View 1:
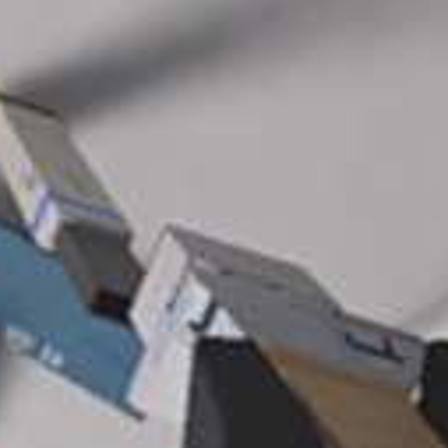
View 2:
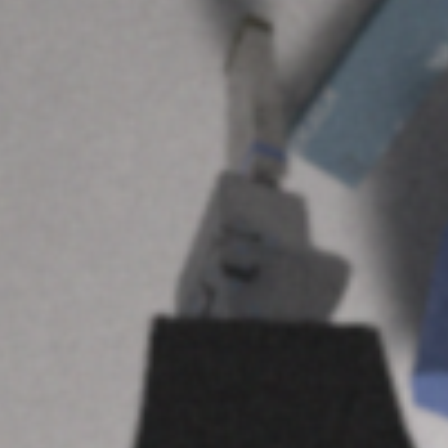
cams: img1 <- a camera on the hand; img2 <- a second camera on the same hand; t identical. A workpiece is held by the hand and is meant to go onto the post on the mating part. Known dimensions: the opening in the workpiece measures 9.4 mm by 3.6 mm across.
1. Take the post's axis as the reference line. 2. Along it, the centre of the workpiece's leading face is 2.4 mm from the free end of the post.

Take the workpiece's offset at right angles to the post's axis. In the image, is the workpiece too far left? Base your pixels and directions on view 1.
No
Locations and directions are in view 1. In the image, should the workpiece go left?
Yes
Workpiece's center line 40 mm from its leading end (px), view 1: (317, 424)
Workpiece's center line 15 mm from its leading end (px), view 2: (242, 299)
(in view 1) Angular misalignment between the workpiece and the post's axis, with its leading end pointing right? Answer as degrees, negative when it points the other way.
0
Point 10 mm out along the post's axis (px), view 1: (147, 343)
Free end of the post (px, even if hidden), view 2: (263, 300)
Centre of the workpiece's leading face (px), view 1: (217, 293)
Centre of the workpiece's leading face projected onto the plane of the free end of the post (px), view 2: (240, 235)
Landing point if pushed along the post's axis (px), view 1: (212, 286)
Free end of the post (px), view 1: (131, 315)
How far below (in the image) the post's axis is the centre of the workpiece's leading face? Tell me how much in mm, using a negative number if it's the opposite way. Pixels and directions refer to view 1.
-3.3
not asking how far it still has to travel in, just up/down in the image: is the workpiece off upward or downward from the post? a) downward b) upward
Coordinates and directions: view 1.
b
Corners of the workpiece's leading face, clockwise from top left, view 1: (165, 222), (309, 269), (268, 361), (126, 316)
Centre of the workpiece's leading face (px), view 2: (240, 243)
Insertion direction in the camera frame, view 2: [0.00, -0.31, 0.95]
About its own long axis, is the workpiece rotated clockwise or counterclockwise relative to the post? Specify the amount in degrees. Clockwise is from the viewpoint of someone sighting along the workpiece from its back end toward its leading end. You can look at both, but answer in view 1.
Counterclockwise, 1°
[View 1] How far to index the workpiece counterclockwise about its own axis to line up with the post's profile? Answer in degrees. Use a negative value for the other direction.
-1
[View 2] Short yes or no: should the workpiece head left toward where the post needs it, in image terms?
No
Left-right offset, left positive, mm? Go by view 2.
2.6 mm
